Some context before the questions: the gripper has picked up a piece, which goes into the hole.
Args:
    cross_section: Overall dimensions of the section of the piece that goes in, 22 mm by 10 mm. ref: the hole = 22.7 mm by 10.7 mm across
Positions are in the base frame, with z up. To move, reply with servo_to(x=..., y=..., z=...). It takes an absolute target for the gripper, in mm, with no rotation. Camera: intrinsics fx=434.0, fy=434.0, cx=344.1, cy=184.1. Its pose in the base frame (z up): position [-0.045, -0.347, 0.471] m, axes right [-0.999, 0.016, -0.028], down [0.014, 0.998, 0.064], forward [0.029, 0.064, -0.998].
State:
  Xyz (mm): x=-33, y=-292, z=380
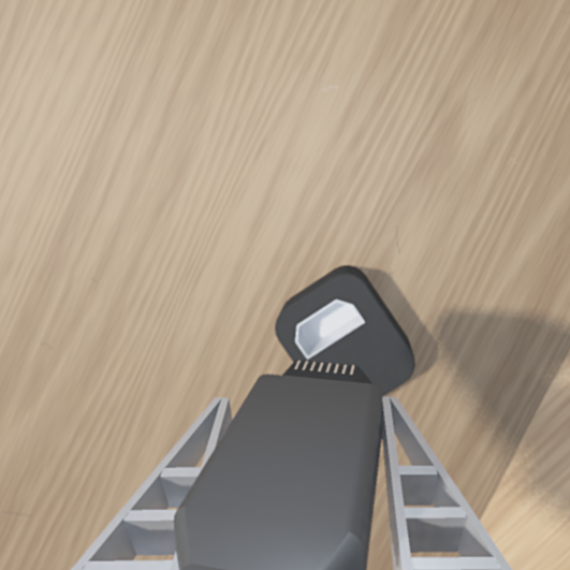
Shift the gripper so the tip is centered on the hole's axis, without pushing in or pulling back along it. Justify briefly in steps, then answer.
Now at x=-33, y=-292, z=380
Move by x=3, y=4, z=0
x: -33 + 3 = -30
y: -292 + 4 = -288
z: 380 + 0 = 380
=> servo_to(x=-30, y=-288, z=380)
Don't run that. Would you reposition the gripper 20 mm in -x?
servo_to(x=-53, y=-292, z=380)
